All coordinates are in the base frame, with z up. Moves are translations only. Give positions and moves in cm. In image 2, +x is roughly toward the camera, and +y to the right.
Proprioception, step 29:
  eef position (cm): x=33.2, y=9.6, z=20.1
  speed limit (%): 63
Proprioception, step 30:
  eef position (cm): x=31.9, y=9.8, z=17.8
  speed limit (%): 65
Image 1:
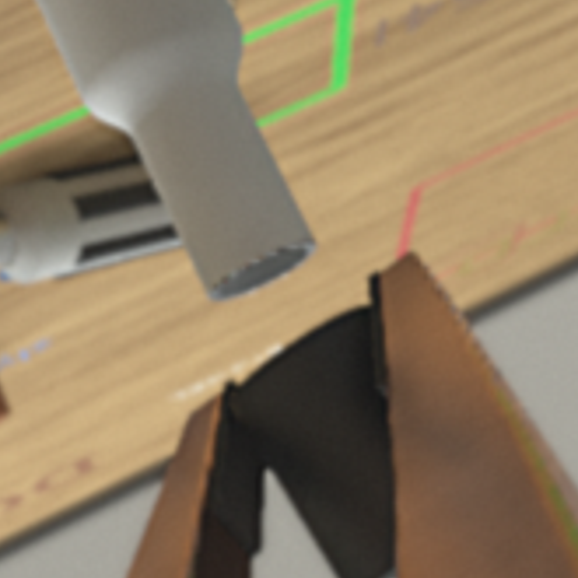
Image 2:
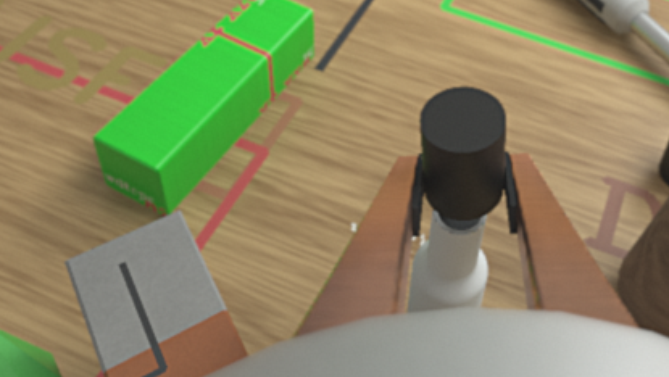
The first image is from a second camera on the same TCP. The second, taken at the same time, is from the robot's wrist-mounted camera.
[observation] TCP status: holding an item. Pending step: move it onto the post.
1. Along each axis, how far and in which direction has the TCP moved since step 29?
x=-1.3, y=0.2, z=-2.3

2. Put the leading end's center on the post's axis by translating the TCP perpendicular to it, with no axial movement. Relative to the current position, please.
x=0.0, y=0.0, z=0.0

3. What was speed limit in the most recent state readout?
65%
